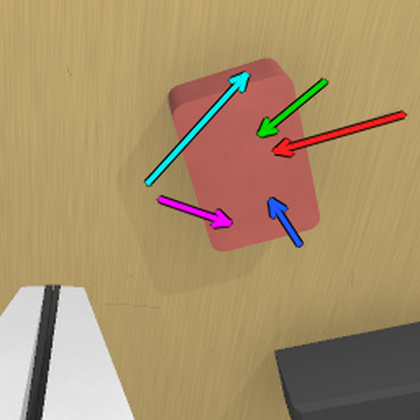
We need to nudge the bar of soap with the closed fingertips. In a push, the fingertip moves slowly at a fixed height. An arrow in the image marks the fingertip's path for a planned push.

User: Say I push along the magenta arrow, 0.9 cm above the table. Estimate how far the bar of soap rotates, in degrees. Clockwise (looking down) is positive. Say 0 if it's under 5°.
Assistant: -24
